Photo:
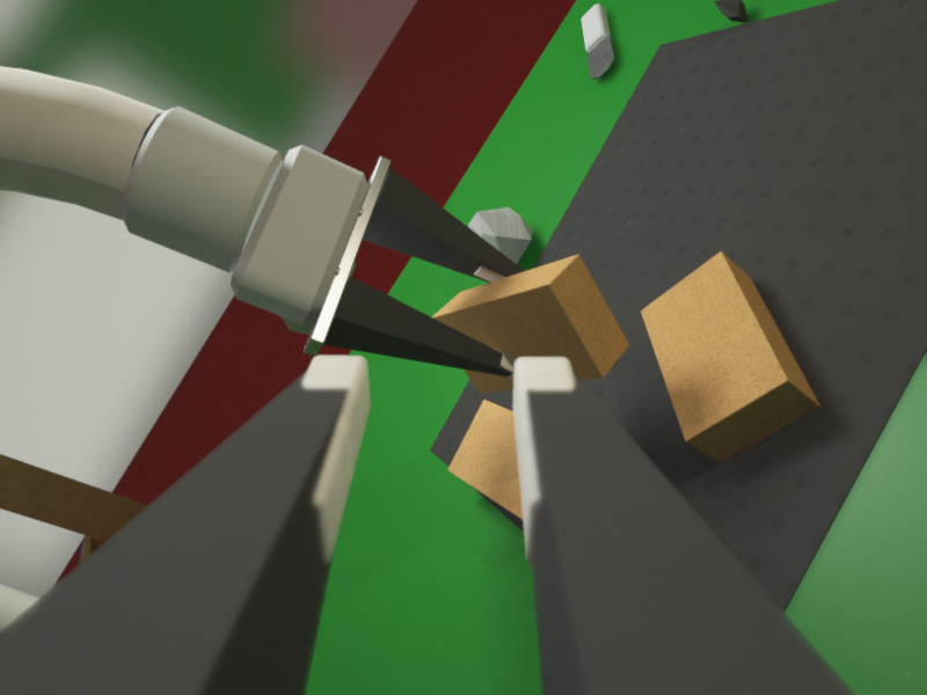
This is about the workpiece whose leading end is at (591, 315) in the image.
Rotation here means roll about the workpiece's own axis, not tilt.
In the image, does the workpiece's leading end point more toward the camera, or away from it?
Toward

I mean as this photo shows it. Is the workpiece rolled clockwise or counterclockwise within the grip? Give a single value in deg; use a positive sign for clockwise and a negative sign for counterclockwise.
28
